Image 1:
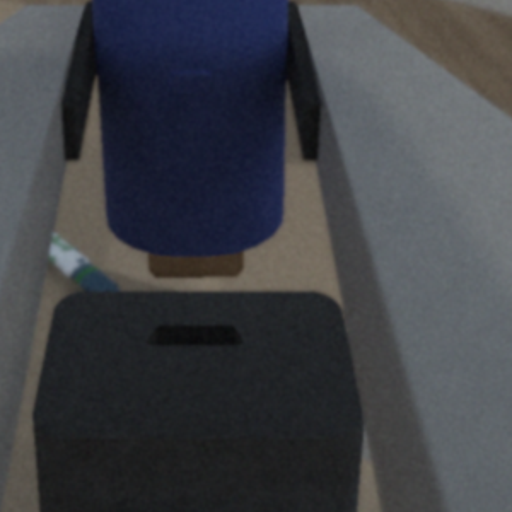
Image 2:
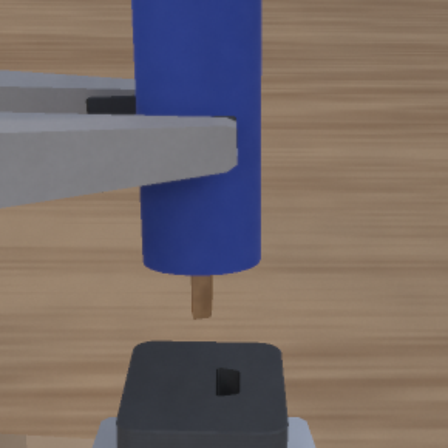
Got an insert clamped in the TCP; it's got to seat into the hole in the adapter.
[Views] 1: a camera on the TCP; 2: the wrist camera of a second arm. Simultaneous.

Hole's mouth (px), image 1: [195, 334]
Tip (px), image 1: [196, 270]
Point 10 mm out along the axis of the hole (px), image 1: [195, 249]
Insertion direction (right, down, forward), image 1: [0.00, 0.93, 0.37]
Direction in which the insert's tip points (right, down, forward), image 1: [0.02, 0.92, 0.39]
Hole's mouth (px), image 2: [227, 381]
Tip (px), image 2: [202, 309]
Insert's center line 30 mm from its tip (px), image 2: [198, 61]
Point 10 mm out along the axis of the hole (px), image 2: [229, 309]
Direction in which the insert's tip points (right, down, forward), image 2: [0.02, 0.90, 0.43]
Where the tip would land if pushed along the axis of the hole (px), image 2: [202, 381]
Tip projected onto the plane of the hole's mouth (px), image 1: [196, 357]
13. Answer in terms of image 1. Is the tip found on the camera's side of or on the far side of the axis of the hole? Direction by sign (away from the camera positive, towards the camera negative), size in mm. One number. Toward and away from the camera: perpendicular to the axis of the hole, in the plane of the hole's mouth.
-3.4
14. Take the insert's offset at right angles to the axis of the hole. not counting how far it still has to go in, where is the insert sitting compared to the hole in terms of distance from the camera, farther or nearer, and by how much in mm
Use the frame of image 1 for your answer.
nearer, 3.4 mm
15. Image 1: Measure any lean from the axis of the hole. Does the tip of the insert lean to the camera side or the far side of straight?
It leans to the far side, by 2°.
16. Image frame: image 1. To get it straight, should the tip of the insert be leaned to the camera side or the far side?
Lean it 2° to the camera side.
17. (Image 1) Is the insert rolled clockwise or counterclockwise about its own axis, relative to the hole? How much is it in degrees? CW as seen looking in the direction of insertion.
0 deg
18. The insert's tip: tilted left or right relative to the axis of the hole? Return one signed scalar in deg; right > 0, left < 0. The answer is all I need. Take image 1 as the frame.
+1
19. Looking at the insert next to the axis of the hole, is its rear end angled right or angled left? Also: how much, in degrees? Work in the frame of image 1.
Left, 1 deg
